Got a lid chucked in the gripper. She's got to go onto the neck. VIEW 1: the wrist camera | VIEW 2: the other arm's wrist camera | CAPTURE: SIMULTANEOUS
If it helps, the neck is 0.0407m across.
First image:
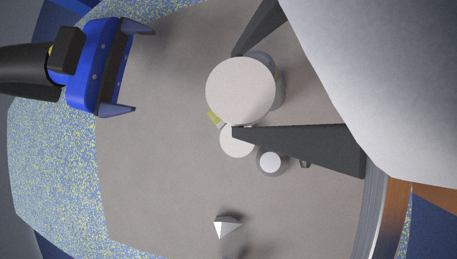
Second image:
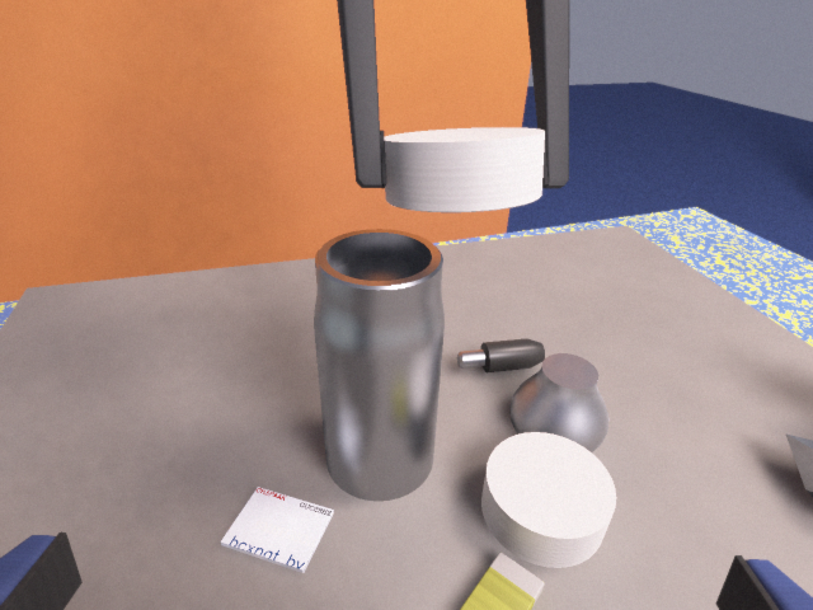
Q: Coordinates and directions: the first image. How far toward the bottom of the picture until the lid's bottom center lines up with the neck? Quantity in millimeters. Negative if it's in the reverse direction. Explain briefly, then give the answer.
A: Bottom at (242, 95), neck at (252, 71)
Gap along the axis ≈ 19.9 mm
Pushed straight on, it lands at (248, 100)
Its miss has a component of 28.5 px toward the bottom of the picture
Scale that way ≈ 1.16 px/mm
Offset = 28.5 / 1.16 = 24.6 mm
Answer: -24.6
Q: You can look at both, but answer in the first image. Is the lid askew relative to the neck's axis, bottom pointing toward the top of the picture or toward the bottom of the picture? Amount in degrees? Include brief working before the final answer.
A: Bottom at (242, 95)
10 mm back along its center line: (240, 91)
If it were straight, that would be at (238, 92)
The difference has a component of 0.6 px toward the top of the picture
At about 1.42 px/mm, that's 0.6 / 1.42 = 0.4 mm
Its rear end leans asin(0.4 / 10) = 2° that way, so its bottom points toward the bottom of the picture
Answer: Down, 2 degrees
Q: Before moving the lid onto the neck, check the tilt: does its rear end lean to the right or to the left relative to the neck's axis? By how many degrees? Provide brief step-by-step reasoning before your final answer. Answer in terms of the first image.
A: Bottom at (242, 95)
10 mm back along its center line: (240, 91)
If it were straight, that would be at (238, 92)
The difference has a component of 2.7 px to the right
At about 1.41 px/mm, that's 2.7 / 1.41 = 1.9 mm
Its rear end leans asin(1.9 / 10) = 11° that way, so its bottom points to the left
Answer: Right, 11 degrees
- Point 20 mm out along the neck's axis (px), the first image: (246, 63)
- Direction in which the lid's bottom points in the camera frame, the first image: [0.14, 0.09, 0.99]
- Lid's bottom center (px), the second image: (462, 195)
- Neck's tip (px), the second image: (379, 254)
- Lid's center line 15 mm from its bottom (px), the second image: (462, 143)
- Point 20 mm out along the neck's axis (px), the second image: (379, 194)
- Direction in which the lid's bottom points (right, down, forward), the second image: [0.05, 0.92, 0.39]
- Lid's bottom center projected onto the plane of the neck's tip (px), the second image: (457, 255)
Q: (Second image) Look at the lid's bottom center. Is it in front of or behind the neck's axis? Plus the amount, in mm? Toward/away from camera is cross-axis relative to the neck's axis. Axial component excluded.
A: Behind, 2.0 mm
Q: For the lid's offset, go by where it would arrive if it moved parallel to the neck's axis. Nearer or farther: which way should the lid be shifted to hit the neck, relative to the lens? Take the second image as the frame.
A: Nearer
